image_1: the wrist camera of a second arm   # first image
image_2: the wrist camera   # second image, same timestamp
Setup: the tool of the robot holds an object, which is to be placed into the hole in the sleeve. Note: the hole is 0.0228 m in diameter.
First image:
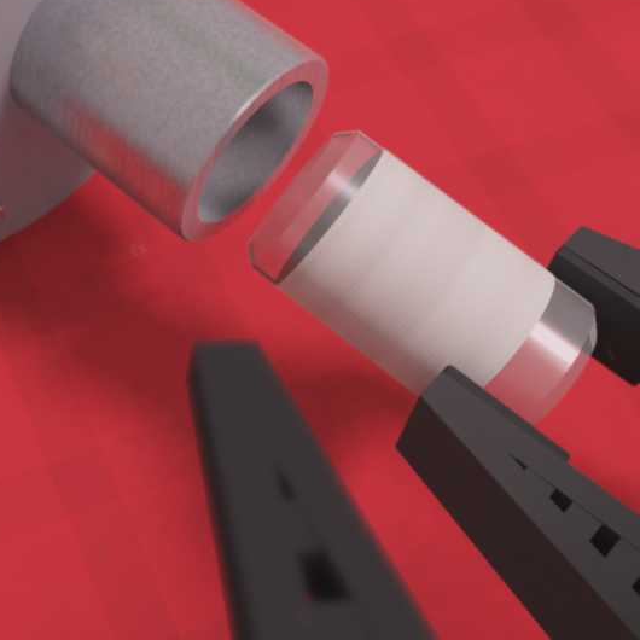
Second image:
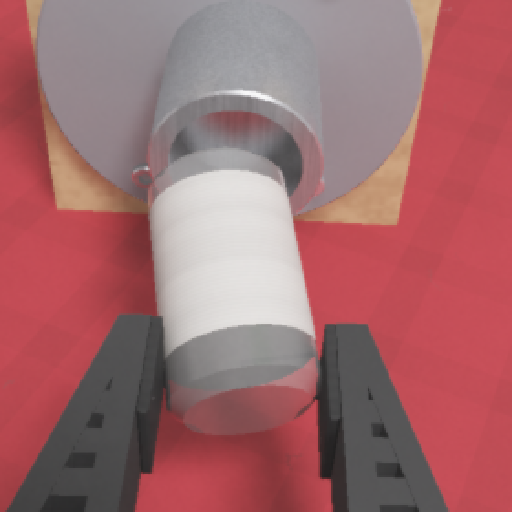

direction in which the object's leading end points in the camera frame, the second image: [-0.17, -0.83, 0.53]
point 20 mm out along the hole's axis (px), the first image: [380, 246]
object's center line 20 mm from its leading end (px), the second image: [231, 291]
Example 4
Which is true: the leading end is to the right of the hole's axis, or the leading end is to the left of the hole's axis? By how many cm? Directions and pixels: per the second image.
0.31 cm left
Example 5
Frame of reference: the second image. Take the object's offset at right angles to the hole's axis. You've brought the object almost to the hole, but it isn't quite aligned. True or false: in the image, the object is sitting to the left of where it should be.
True
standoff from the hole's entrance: 0.76 cm
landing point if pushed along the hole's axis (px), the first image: [244, 154]
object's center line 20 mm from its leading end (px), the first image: [420, 287]
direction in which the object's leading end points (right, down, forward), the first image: [-0.78, -0.61, 0.12]
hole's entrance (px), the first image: [256, 153]
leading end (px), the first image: [290, 188]
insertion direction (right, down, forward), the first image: [-0.69, -0.58, 0.43]
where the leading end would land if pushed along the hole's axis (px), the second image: [218, 153]
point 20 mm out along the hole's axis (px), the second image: [229, 247]
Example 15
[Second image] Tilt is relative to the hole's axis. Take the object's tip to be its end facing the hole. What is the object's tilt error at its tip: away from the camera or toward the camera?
The tip is off by 15° toward the camera.
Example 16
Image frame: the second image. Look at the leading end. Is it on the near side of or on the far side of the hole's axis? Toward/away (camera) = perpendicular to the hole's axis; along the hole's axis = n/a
near side
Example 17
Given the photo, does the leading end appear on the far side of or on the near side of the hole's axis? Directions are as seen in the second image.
near side
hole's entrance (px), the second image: [235, 166]
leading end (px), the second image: [215, 181]
